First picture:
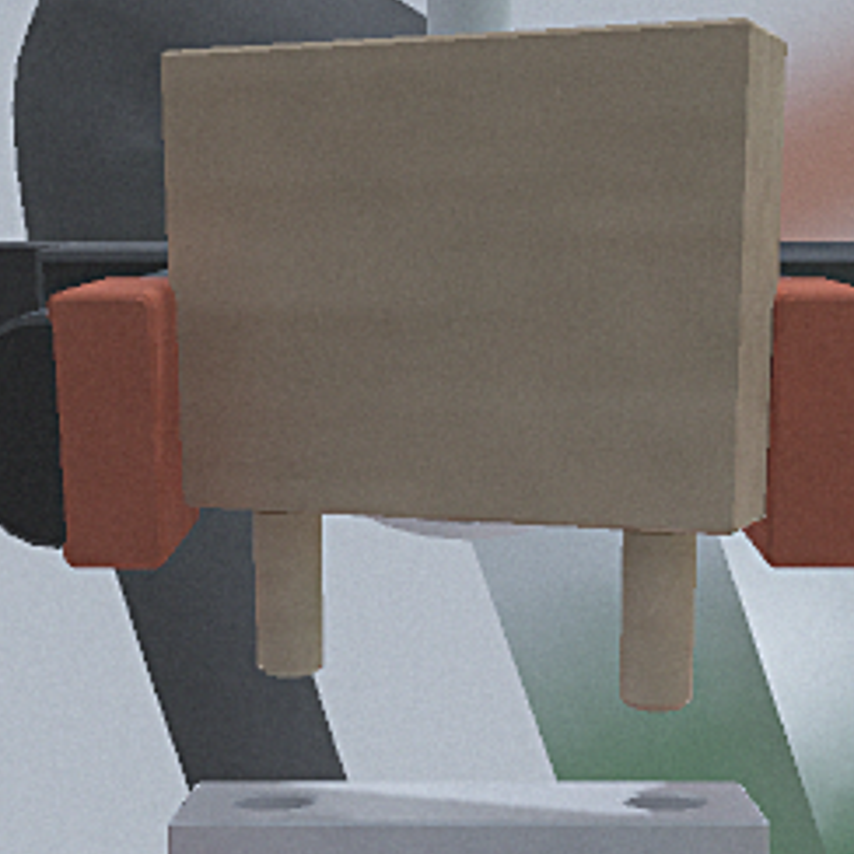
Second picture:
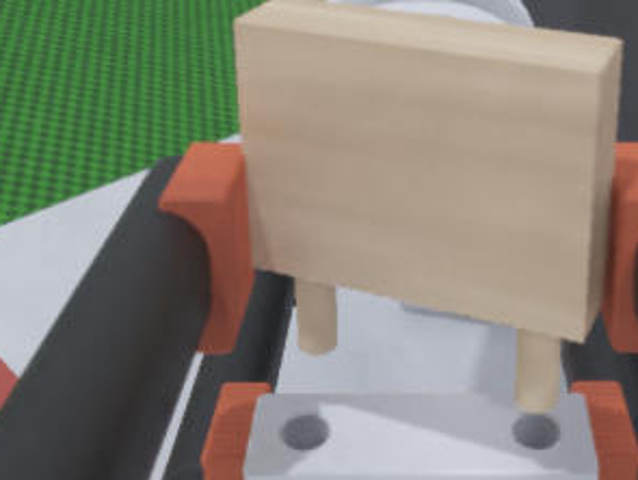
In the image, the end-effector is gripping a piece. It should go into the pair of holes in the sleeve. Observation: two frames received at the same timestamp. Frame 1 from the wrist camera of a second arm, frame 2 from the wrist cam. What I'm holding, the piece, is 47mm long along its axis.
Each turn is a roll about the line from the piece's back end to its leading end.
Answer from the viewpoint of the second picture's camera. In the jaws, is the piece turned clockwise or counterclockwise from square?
clockwise
